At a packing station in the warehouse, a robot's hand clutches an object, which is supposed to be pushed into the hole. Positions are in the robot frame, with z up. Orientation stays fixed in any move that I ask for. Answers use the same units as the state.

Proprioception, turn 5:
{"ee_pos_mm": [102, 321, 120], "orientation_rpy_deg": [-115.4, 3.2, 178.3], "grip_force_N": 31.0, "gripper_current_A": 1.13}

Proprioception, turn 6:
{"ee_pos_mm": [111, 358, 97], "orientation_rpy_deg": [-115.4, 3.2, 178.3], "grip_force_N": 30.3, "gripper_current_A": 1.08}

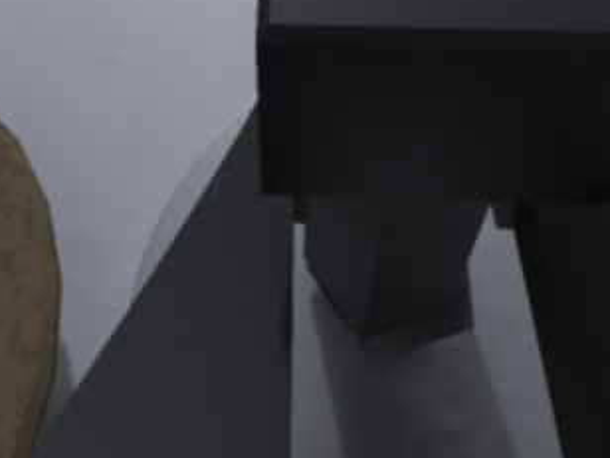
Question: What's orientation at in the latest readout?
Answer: [-115.4, 3.2, 178.3]
